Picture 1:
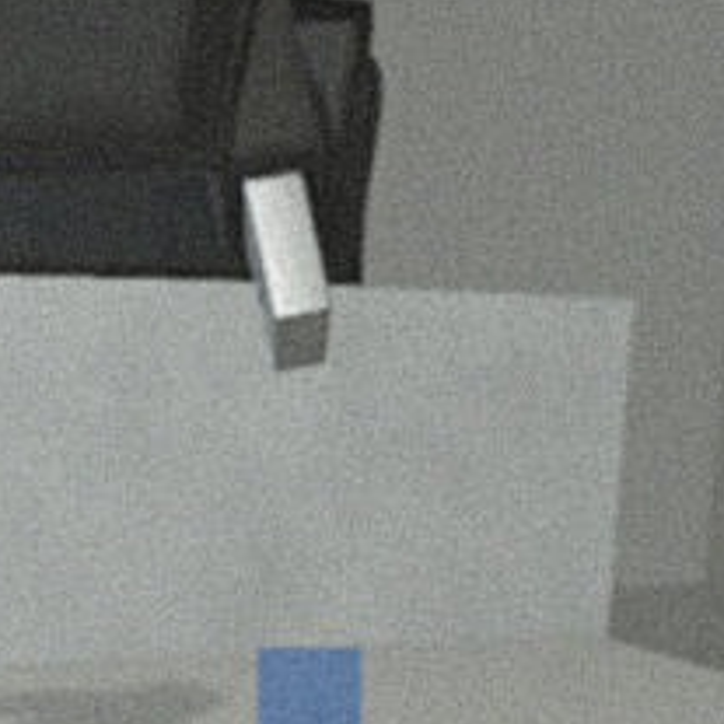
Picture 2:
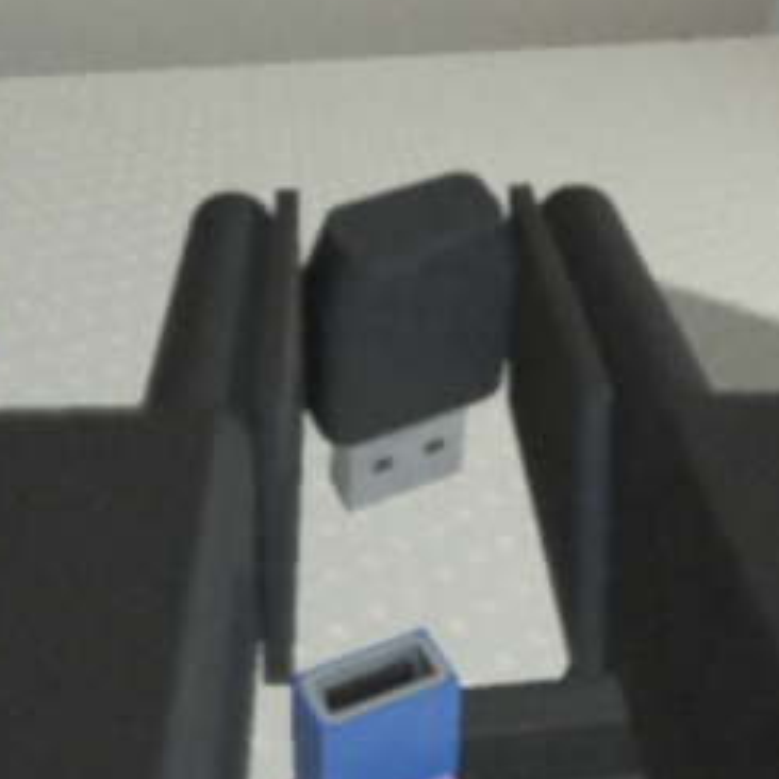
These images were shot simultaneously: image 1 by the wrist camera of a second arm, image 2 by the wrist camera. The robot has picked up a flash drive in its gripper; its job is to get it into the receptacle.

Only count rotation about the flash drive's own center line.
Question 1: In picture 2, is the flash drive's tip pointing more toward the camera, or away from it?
Away
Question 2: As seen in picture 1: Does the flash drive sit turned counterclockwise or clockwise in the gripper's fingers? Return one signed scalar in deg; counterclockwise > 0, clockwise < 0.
-24
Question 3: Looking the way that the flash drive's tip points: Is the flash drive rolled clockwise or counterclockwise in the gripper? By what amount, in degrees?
24 degrees counterclockwise
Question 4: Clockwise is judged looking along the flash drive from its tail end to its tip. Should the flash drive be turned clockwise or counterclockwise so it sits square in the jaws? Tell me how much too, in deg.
24 degrees clockwise
